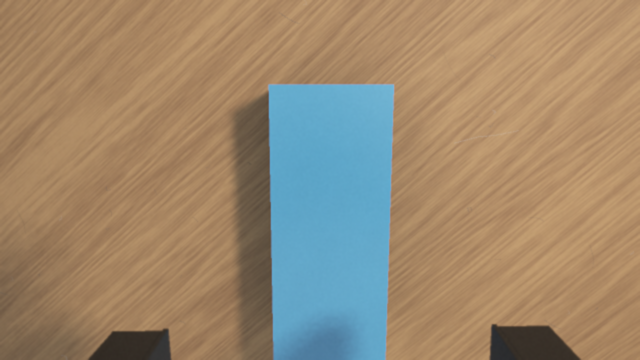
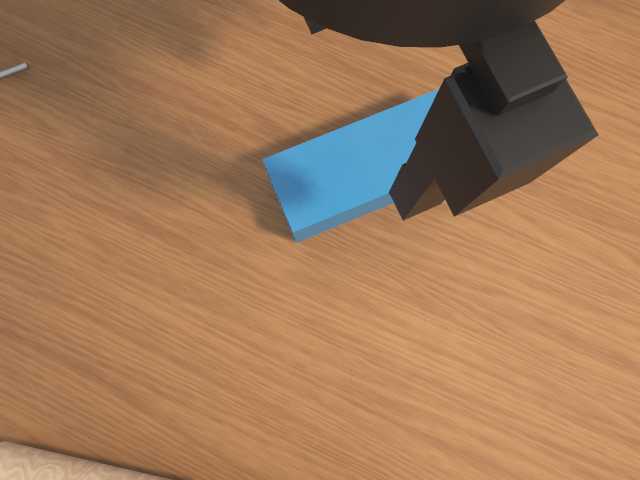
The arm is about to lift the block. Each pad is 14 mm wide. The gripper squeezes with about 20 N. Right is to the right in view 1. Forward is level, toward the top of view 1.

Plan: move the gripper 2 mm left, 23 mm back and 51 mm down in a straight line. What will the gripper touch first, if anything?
Nothing
